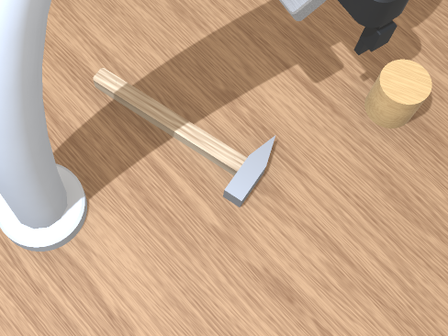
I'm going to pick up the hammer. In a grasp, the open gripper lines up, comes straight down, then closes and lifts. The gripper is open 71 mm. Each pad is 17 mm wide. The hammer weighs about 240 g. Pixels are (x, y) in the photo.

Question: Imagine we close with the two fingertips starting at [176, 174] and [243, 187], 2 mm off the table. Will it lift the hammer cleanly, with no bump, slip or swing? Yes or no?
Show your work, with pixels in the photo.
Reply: Way in: a finger hits the hammer at [253, 175].
Answer: No
